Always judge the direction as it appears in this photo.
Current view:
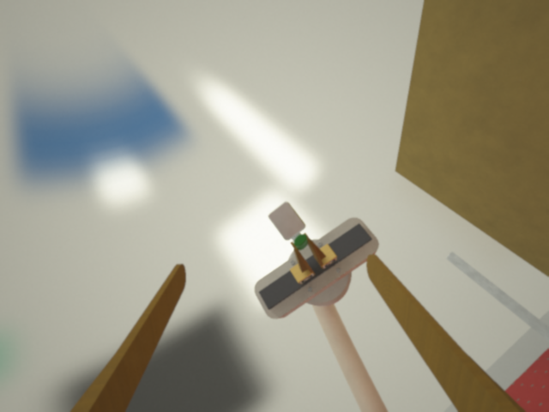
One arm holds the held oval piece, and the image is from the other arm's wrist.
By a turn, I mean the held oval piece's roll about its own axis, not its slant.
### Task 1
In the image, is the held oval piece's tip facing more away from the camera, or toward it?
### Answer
toward

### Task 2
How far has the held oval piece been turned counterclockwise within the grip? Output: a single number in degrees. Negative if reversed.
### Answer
6
